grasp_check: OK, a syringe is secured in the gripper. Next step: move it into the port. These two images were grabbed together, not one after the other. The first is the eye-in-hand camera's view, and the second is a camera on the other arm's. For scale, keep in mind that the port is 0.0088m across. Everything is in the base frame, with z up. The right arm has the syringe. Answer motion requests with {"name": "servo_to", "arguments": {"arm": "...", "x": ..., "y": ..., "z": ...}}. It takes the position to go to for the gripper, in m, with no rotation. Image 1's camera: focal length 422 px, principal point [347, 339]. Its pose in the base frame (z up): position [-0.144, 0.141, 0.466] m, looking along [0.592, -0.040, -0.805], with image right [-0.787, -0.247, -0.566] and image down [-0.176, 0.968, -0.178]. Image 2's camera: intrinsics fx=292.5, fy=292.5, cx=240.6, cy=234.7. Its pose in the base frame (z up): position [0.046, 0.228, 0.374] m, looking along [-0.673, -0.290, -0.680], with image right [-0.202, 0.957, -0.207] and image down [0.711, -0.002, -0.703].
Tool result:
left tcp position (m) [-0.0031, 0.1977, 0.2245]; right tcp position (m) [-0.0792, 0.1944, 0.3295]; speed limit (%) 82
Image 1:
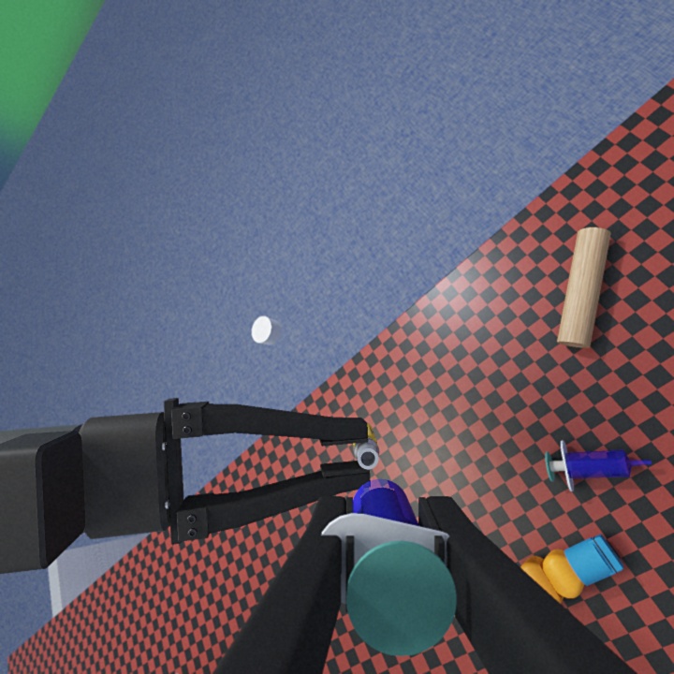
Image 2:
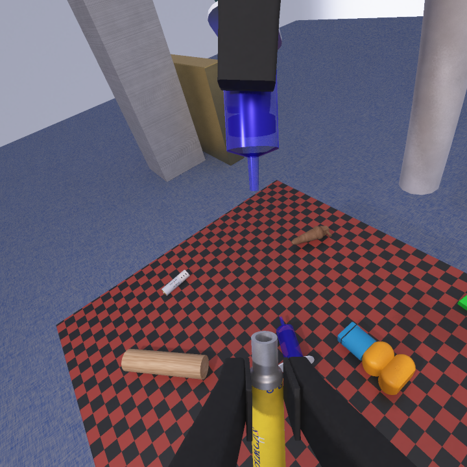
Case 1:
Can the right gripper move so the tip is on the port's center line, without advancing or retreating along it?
{"name": "servo_to", "arguments": {"arm": "right", "x": -0.0791, "y": 0.1962, "z": 0.3296}}

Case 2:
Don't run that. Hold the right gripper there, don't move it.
{"name": "servo_to", "arguments": {"arm": "right", "x": -0.0792, "y": 0.1944, "z": 0.3295}}
